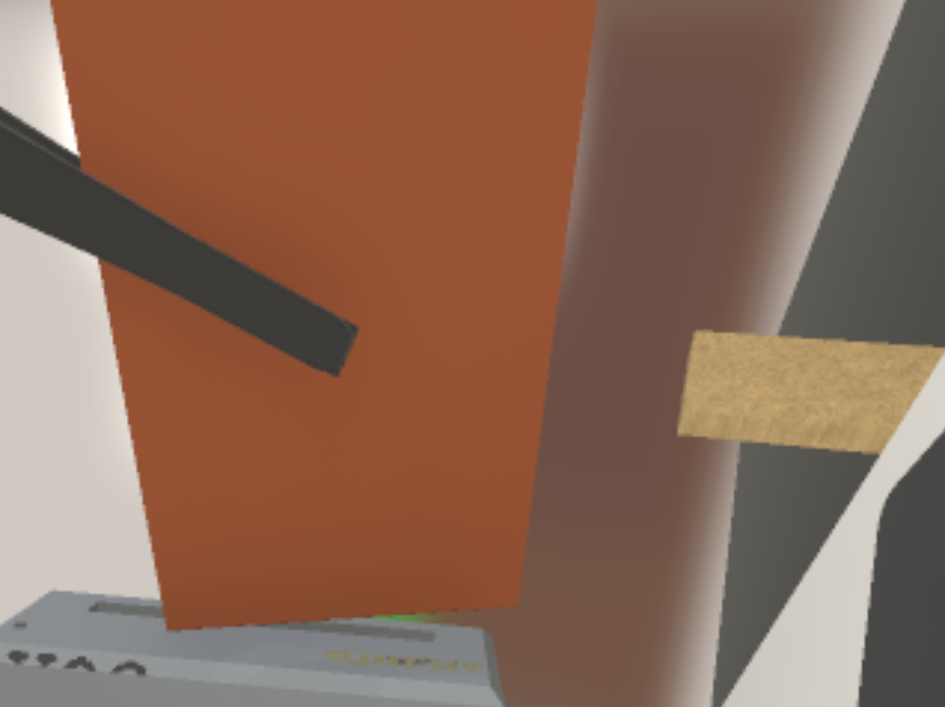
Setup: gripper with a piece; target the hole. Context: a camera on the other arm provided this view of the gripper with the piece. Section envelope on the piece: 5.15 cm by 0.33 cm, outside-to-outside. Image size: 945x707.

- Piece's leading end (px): [346, 613]
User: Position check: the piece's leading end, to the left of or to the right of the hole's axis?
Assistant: Right
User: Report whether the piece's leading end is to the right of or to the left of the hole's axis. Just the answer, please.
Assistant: Right
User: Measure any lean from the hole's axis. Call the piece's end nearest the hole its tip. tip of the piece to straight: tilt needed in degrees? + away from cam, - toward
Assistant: -11°
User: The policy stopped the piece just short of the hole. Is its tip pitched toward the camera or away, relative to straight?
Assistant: Its tip is pitched away from the camera.
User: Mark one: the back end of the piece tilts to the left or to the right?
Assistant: left
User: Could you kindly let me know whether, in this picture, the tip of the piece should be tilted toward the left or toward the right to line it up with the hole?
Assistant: The tip should be tilted toward the left.
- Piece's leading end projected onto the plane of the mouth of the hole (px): [345, 633]
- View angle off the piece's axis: 60°
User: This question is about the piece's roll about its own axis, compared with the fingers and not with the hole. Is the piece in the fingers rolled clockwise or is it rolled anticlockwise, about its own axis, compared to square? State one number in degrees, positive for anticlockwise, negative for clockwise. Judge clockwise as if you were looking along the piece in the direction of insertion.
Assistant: +13
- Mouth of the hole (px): [262, 621]
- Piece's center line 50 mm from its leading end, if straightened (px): [367, 216]
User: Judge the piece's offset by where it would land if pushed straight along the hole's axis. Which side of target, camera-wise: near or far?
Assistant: Near.
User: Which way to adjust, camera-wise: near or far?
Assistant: Far.
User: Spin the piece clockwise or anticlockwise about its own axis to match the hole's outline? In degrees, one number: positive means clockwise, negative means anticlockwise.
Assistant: +13
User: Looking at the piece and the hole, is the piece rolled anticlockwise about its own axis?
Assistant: Yes
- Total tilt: 11°
